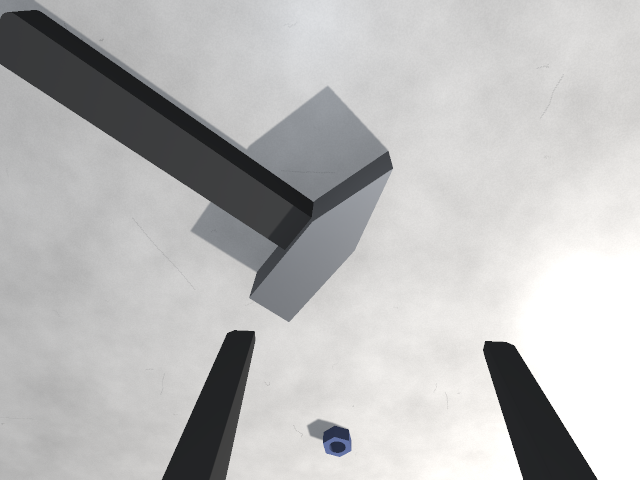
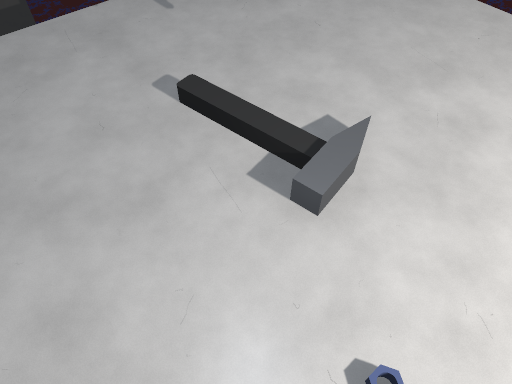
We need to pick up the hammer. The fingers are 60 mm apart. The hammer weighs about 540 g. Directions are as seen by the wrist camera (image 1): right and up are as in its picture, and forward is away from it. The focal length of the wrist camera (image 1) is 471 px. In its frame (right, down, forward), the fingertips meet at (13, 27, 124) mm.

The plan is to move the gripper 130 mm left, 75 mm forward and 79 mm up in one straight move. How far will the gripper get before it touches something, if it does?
All the way
